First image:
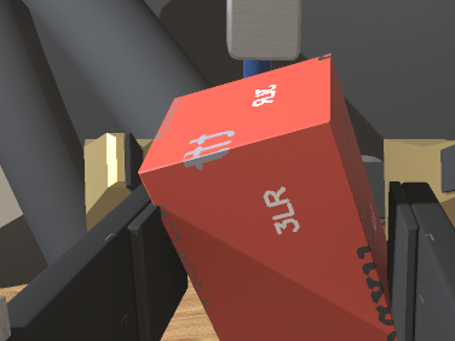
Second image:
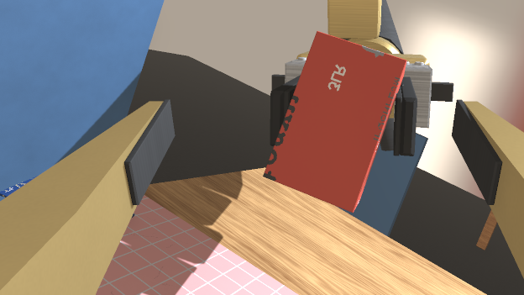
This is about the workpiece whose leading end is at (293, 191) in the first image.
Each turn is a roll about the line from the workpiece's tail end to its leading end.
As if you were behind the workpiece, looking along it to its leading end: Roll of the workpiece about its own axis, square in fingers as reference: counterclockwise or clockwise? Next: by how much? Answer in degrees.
counterclockwise, 16°
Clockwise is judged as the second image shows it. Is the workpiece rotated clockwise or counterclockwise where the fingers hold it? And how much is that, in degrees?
clockwise, 16°
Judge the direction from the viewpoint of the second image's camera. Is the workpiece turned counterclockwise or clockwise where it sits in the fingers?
clockwise
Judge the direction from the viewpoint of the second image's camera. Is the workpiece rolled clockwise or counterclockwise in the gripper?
clockwise
